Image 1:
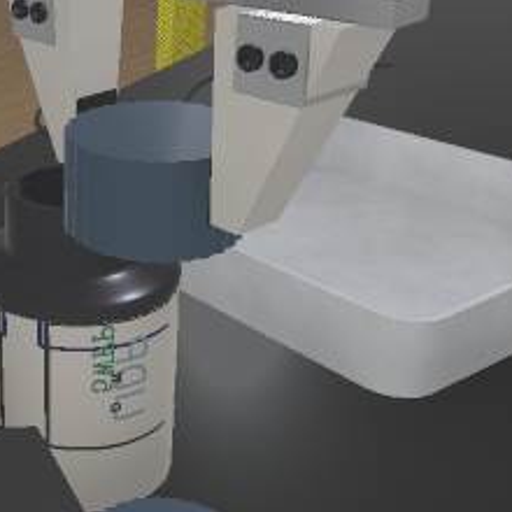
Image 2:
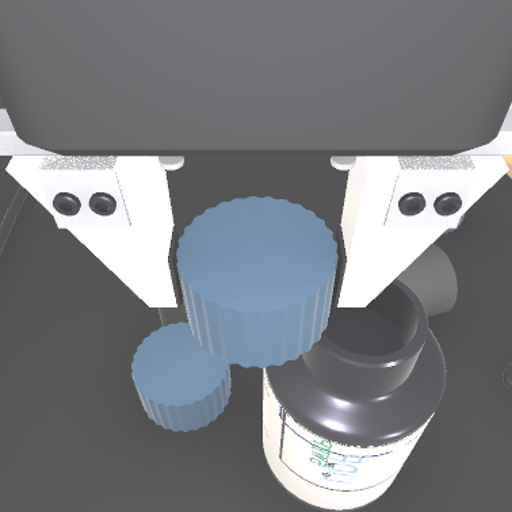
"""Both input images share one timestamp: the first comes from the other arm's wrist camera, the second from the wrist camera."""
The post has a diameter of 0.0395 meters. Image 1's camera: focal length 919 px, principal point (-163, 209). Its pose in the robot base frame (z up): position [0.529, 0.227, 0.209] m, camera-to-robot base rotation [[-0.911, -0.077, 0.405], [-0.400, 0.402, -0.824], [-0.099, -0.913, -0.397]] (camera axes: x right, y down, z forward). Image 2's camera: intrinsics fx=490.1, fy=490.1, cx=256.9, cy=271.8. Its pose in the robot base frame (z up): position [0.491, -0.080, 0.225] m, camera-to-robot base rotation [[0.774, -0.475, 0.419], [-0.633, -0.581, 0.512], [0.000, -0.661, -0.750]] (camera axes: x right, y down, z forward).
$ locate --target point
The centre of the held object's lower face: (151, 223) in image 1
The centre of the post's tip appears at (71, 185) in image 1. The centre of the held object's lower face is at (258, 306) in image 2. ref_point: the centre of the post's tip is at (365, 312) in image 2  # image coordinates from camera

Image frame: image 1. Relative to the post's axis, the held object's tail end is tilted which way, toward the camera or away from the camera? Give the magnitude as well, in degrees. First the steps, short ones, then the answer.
If it were straight, the held object would be seen about 65° from end-on
It's seen about 64° from end-on
Its tail end leans 65 - 64 = 1° toward the camera, so its lower end points away from the camera
Answer: Toward, 1°

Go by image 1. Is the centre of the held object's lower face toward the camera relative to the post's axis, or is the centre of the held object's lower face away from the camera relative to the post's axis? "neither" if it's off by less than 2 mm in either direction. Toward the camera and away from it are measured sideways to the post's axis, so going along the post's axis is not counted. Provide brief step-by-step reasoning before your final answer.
Image 1: lower end at (151, 223), post at (71, 185)
Image 2: lower end at (258, 306), post at (365, 312)
Let g be the gap along the axis, d the offset away from image 1's camera, and s the offset to the right in image 1
s ≈ 21.7 mm
In image 1 it looks -10.1 mm out along the axis: 0.92 g + 0.39 d - 0.02 s = -10.1
In image 2 it looks -32.8 mm across the axis (right is positive): 0.93 d - 0.38 s = -32.8
Solving: g = 0.7 mm, d = -26.4 mm
Answer: Toward

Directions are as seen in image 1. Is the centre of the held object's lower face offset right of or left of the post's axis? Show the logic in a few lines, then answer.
Lower end at (151, 223), post at (71, 185)
Gap along the axis ≈ 0.5 mm
Pushed straight on, it lands at (150, 224)
Its miss has a component of 80.3 px right
Scale that way ≈ 3.7 px/mm
Offset = 80.3 / 3.7 = 21.7 mm
Answer: Right
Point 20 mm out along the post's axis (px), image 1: (71, 121)
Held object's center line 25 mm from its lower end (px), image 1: (155, 134)
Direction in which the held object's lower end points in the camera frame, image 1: [0.10, 0.91, 0.41]
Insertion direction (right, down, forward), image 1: [0.10, 0.91, 0.40]
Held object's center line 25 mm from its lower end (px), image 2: (256, 252)
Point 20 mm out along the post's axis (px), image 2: (377, 270)
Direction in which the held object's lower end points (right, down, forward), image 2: [0.02, 0.67, 0.75]
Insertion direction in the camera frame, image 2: [0.00, 0.66, 0.75]
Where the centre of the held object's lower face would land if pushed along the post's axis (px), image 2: (258, 307)
